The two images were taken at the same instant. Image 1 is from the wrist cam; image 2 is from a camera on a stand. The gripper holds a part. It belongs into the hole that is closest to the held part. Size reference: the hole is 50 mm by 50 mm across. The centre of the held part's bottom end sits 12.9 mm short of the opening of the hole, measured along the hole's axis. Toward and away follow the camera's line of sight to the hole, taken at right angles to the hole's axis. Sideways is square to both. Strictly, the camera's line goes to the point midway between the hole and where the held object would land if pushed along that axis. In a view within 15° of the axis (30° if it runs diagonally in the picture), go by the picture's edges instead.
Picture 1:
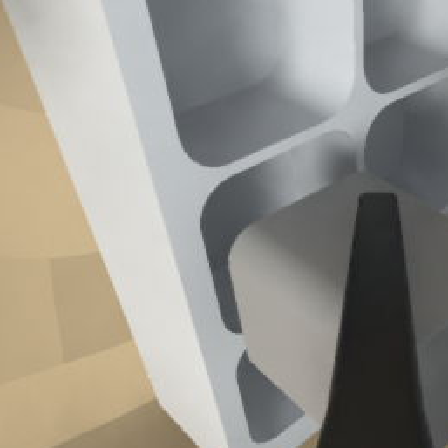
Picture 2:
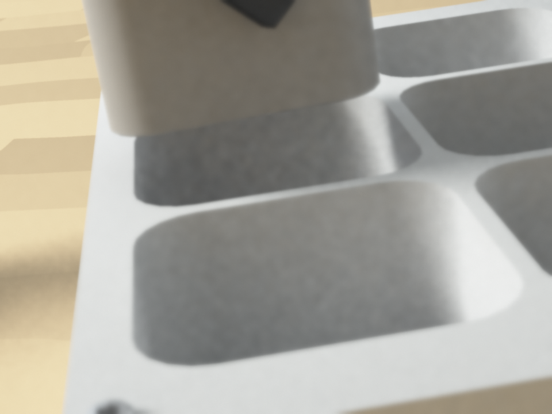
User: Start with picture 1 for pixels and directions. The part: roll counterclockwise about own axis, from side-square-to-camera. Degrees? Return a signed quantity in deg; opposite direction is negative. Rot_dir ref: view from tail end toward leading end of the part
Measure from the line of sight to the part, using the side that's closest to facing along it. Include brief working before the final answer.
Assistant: Across its leading end, its midline runs from [237, 313] to [375, 232]
Square to the camera, that would run from [258, 341] to [364, 199]
So it's rolled about 35° clockwise
=> -35

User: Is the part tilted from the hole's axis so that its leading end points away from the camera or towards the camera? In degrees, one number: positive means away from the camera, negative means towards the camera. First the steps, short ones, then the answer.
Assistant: If it were straight, the part would be seen about 53° from end-on
It's seen about 52° from end-on
Its tail end leans 53 - 52 = 1° towards the camera, so its leading end points away from the camera
=> 1

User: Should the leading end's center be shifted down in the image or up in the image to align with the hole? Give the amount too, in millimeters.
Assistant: up, 4.4 mm

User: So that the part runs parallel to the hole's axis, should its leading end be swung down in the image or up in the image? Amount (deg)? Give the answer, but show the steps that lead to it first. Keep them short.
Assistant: Leading end at [312, 269]
30 mm back along its center line: [395, 330]
If it were straight, that would be at [398, 329]
The difference has a component of 2.9 px down in the image
At about 4.34 px/mm, that's 2.9 / 4.34 = 0.7 mm
Its tail end leans asin(0.7 / 30) = 1° that way, so its leading end points up in the image
=> down, 1 deg
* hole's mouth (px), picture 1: [291, 235]
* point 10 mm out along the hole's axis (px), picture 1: [315, 251]
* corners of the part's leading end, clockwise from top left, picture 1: [221, 236], [376, 160], [375, 292], [250, 374]
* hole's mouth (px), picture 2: [268, 144]
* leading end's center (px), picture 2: [238, 82]
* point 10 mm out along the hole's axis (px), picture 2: [261, 92]
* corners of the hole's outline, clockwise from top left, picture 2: [134, 126], [374, 89], [435, 166], [133, 215]
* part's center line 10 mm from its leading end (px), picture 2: [229, 27]
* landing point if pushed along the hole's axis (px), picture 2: [248, 151]
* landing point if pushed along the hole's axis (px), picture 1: [280, 247]

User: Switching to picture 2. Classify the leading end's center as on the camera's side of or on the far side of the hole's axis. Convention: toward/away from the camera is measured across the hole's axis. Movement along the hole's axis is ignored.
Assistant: camera's side

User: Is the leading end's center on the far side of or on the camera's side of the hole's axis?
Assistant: camera's side
